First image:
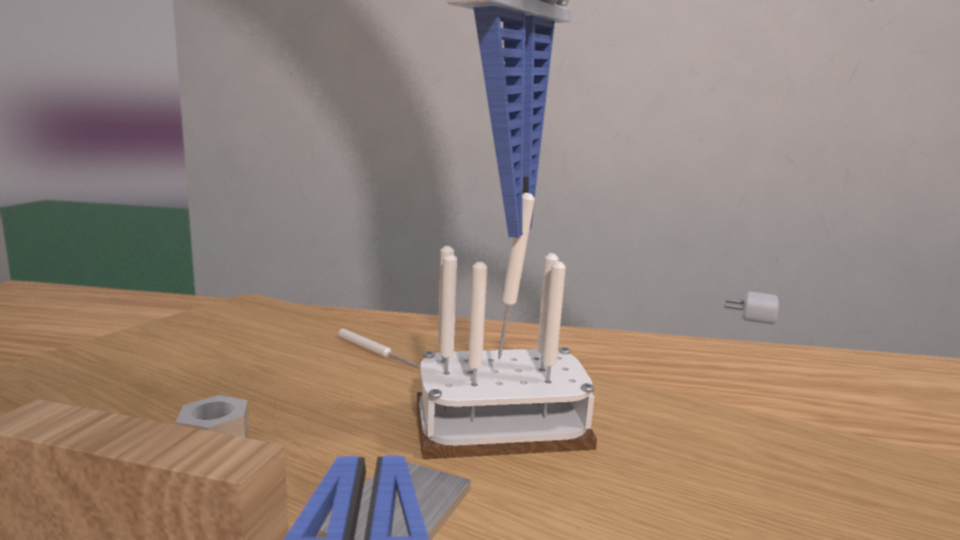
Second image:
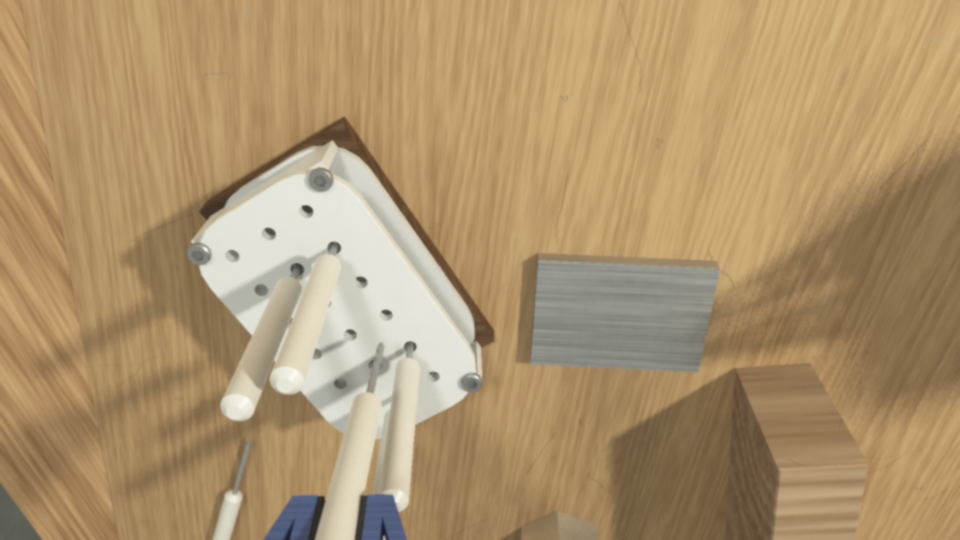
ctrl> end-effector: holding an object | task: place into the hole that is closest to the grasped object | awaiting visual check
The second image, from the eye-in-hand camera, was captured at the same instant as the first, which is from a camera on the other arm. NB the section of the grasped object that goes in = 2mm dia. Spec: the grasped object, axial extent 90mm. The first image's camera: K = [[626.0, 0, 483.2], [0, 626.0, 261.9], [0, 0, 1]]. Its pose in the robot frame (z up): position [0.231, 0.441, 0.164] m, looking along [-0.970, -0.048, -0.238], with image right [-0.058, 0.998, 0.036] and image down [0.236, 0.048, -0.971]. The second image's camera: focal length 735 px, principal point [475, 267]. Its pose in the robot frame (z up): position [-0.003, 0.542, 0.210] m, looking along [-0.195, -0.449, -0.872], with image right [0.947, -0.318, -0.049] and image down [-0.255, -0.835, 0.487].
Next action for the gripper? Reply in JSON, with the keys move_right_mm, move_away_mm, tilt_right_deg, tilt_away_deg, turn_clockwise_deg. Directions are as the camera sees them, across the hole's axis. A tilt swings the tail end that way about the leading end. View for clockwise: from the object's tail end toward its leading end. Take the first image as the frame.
{"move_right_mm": 0.9, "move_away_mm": -0.4, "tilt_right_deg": -6, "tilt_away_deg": 1, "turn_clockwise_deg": 0}
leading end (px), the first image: [498, 360]
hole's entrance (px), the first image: [499, 383]
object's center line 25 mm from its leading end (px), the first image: [506, 317]
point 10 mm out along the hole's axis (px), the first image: [500, 366]
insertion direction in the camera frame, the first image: [-0.05, 0.95, 0.31]
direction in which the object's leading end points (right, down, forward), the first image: [-0.15, 0.93, 0.34]
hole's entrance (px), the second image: [386, 315]
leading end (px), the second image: [382, 341]
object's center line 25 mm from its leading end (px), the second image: [371, 385]
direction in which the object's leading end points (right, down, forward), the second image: [-0.01, -0.36, 0.93]
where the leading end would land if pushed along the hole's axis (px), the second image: [386, 318]
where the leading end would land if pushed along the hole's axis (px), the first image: [497, 383]
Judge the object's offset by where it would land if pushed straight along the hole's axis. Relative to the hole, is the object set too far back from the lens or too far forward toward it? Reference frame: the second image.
Too far back from the lens, 1.0 mm.
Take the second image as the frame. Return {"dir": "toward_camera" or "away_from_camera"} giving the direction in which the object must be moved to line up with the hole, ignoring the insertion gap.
{"dir": "toward_camera"}
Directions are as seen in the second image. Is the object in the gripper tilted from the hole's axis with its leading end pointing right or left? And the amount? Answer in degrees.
2 degrees right
